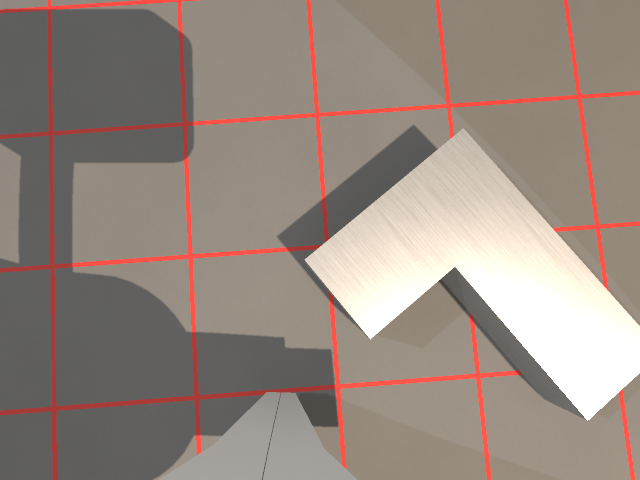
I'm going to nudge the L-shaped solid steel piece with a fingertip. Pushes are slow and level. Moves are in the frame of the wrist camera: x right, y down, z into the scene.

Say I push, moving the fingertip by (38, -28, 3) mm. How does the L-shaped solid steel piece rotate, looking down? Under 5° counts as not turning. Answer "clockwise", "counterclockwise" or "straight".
straight

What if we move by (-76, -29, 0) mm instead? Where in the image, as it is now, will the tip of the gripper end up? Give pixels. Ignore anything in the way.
(23, 307)
